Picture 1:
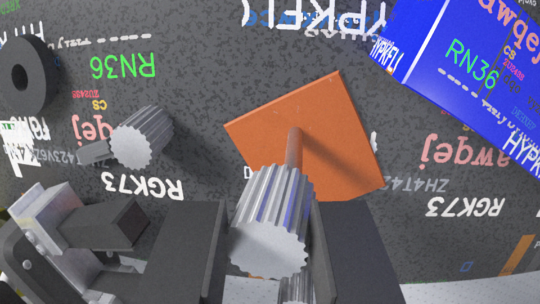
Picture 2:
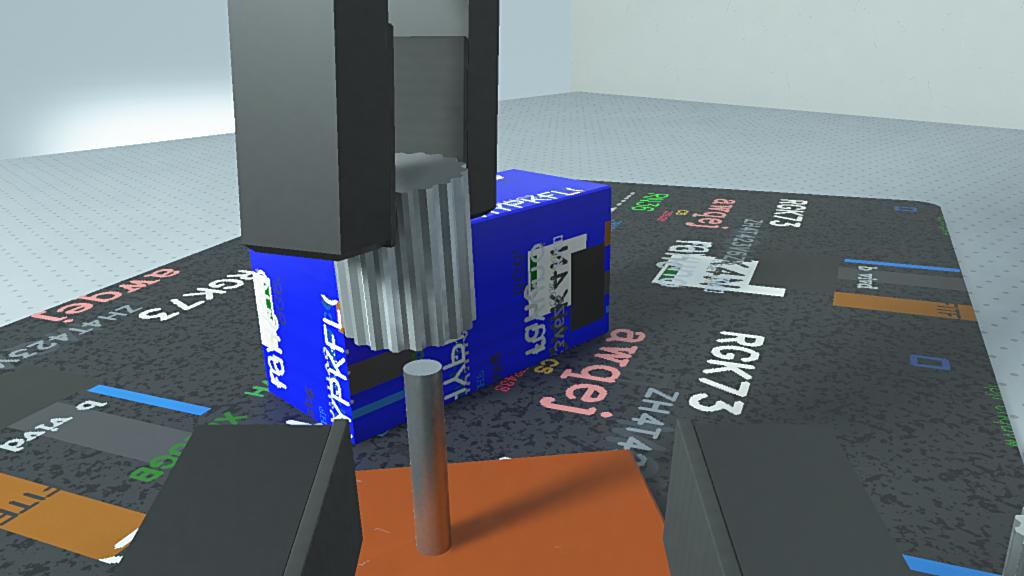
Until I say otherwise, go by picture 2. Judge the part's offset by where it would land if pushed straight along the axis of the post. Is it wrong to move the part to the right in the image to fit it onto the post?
No
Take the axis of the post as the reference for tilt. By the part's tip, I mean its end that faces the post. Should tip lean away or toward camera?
toward
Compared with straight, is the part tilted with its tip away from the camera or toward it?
It's tilted with its tip away from the camera.
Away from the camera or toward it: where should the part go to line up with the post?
Away from it
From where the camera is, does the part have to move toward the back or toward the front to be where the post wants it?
back
